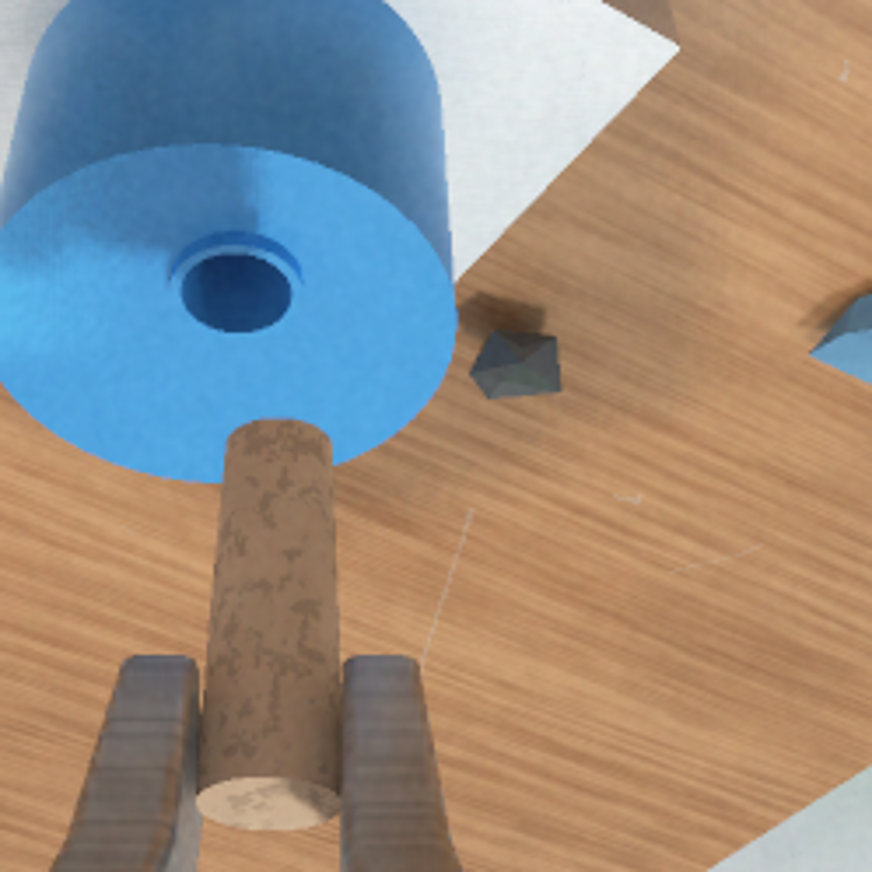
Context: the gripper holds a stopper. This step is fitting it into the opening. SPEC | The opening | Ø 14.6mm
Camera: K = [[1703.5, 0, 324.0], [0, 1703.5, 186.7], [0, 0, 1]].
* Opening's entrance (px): (236, 294)
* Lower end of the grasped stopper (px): (279, 446)
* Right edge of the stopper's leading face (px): (332, 448)
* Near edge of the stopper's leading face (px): (281, 417)
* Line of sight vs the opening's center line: 44°
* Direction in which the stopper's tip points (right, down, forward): [0.01, -0.77, 0.64]
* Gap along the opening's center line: 29.1 mm
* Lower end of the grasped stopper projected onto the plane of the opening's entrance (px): (285, 273)

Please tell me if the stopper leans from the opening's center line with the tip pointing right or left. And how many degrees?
1° left

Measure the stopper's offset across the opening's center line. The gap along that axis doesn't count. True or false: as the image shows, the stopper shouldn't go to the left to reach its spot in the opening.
False

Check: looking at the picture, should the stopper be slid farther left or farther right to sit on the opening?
Farther left

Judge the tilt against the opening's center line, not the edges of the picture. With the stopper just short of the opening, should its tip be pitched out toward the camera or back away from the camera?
Back away from the camera

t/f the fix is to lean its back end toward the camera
true

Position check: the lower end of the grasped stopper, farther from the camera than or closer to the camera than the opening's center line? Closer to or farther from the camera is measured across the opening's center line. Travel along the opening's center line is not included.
Closer
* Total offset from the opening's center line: 7.6 mm
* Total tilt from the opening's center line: 9°
